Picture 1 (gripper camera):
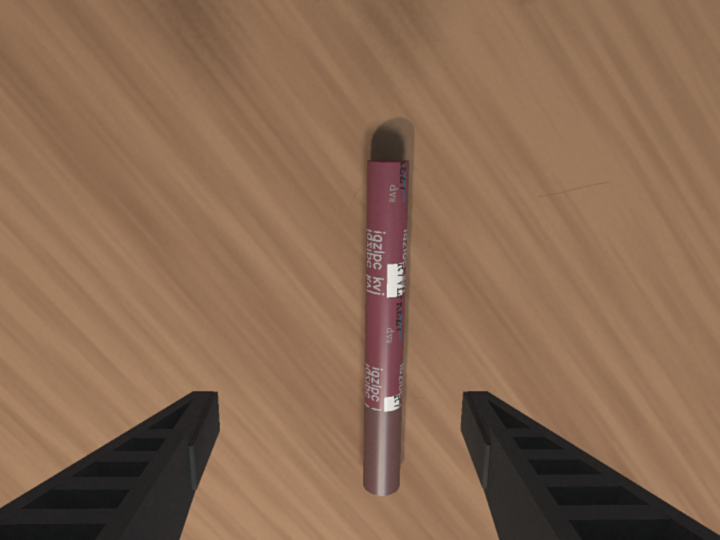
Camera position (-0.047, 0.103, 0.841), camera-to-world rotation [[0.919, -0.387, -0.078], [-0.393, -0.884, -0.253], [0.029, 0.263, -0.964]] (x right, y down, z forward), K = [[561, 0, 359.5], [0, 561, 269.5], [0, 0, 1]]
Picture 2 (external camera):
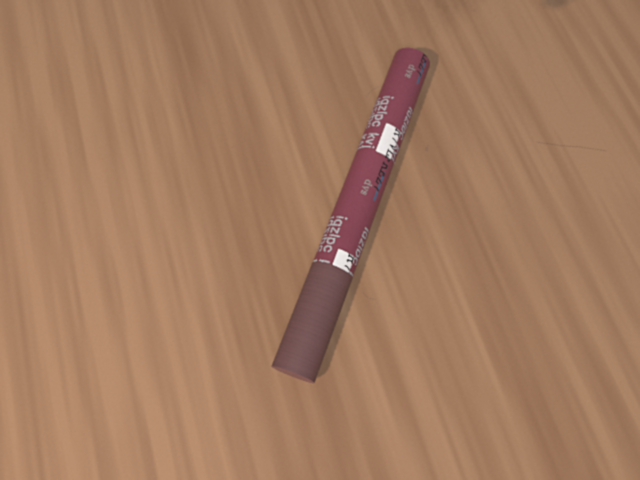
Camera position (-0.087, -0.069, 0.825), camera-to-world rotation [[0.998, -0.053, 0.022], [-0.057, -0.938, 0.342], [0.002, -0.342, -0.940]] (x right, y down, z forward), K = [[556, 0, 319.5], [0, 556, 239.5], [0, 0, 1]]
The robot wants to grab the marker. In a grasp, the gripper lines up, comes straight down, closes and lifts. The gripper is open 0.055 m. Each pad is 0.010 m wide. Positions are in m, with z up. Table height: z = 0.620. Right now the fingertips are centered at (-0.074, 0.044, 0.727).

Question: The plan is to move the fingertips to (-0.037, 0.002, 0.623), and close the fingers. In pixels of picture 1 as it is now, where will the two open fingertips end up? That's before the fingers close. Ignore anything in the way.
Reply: (398, 336) and (528, 336)

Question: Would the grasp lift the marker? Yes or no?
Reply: No

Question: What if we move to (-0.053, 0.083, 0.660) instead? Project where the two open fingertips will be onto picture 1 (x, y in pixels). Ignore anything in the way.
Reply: (267, 181) and (437, 183)

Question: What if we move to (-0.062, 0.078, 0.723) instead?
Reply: (200, 253) and (455, 254)
